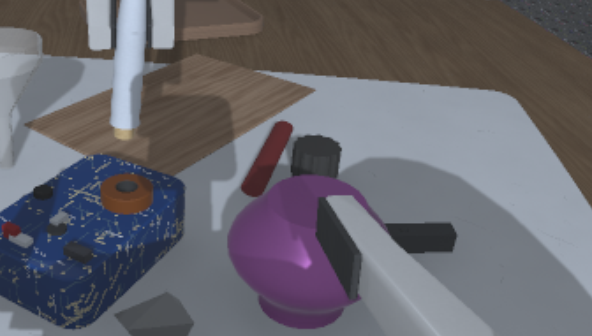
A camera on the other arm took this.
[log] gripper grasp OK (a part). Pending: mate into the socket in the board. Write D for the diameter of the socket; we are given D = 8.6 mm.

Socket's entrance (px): (126, 186)
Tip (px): (123, 135)
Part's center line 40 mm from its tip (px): (131, 30)
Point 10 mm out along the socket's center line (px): (126, 164)
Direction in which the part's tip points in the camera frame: [-0.08, 0.92, 0.37]
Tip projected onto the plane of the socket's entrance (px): (125, 190)
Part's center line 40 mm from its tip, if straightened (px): (121, 30)
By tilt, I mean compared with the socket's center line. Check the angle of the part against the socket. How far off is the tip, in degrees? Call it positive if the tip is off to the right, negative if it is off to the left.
-5°
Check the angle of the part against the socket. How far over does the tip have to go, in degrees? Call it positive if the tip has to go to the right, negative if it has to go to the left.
+5°
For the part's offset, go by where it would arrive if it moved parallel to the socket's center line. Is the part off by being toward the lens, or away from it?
Toward the lens, 2.6 mm.
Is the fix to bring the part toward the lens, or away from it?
Away from the lens, 2.6 mm.
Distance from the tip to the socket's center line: 2.6 mm
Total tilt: 5°
